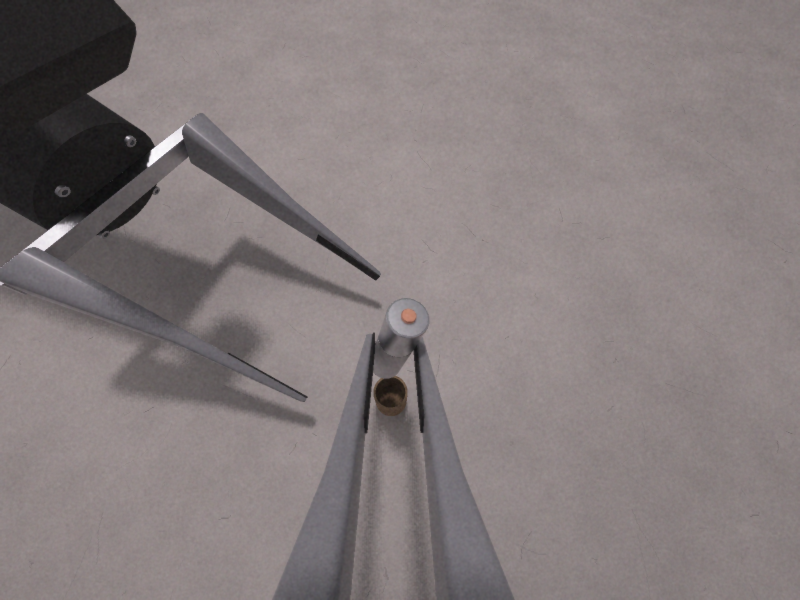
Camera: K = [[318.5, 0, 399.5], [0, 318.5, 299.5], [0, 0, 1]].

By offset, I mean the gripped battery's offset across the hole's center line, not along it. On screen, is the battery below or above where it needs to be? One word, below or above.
above

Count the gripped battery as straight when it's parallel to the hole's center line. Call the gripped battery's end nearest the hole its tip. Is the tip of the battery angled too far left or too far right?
Too far left

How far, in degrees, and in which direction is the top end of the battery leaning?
10° to the right

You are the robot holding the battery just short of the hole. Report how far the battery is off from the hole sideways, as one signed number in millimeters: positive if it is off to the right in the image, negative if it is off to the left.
-1.7 mm
